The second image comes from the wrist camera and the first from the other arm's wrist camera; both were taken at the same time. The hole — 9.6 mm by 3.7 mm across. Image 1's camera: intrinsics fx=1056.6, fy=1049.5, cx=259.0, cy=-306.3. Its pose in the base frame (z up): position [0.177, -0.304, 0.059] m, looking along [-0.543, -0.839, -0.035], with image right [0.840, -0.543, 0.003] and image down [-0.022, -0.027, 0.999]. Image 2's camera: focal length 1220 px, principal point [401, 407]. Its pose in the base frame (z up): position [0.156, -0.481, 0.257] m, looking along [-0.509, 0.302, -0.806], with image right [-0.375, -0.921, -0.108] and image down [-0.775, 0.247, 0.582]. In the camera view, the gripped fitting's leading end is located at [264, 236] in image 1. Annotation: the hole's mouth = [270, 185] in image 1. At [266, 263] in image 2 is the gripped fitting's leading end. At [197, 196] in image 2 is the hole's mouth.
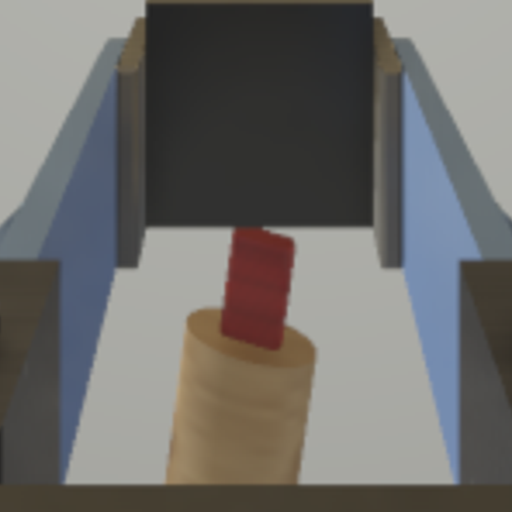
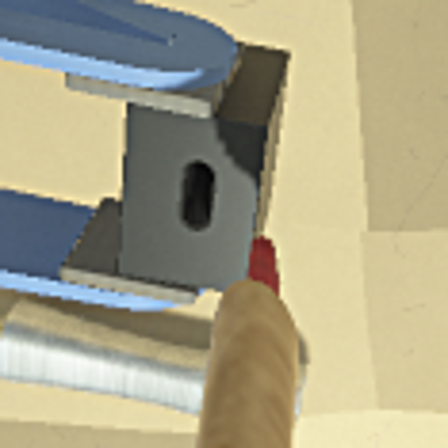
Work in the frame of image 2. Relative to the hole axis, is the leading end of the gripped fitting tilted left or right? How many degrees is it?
Left, 5.0 degrees
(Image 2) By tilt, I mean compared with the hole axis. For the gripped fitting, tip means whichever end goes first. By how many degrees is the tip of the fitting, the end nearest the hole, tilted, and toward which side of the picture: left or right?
5.0° to the left
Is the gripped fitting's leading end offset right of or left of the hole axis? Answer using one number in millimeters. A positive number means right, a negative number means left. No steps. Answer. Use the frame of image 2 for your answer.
10.7
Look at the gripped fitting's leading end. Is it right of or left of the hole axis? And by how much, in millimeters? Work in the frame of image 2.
Right, 10.7 mm
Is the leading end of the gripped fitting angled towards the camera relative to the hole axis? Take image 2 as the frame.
Yes
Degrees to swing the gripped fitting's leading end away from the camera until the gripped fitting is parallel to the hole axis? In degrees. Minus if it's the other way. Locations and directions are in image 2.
6.6
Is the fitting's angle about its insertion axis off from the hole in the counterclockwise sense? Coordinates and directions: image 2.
Yes.
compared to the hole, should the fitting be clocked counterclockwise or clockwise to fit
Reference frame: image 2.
clockwise
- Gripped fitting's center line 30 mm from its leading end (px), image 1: [236, 439]
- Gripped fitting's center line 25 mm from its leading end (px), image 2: [250, 404]
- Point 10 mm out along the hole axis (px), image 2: [183, 233]
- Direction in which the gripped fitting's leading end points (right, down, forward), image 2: [-0.01, -0.70, 0.71]
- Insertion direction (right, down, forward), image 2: [0.03, -0.60, 0.80]
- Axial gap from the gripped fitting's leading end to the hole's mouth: 12.5 mm
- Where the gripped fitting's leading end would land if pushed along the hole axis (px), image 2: [277, 215]
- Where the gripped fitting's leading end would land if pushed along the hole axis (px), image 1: [264, 145]
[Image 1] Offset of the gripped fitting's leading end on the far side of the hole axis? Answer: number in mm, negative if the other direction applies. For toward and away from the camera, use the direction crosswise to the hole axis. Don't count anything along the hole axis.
10.7
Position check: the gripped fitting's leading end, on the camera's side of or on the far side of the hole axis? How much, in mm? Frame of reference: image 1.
Far side, 10.7 mm
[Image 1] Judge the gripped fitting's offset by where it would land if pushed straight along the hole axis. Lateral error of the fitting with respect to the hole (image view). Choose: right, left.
Left
